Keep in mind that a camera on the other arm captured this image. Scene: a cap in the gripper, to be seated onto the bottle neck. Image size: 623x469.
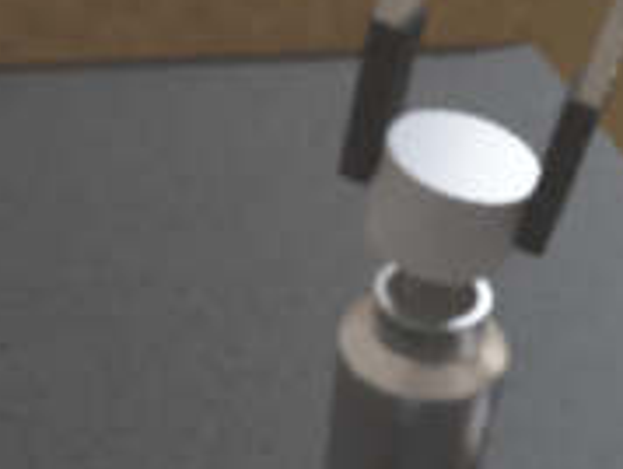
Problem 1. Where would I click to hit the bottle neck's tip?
x=433, y=290

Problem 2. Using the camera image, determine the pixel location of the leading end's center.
x=438, y=237

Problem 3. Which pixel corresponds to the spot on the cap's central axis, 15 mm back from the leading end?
x=455, y=183

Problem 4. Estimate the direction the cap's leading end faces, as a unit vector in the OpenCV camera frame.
[-0.27, 0.70, 0.66]

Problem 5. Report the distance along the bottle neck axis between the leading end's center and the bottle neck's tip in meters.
0.0155 m

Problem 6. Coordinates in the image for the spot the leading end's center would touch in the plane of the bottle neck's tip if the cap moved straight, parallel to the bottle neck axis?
x=429, y=289

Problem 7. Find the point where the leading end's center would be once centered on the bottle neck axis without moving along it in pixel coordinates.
x=442, y=238

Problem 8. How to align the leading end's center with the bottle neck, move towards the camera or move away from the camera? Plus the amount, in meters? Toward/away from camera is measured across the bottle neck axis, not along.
towards, 0.0002 m

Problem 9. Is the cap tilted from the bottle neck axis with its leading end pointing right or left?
left

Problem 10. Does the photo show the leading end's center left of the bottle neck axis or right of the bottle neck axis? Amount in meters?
left, 0.0010 m
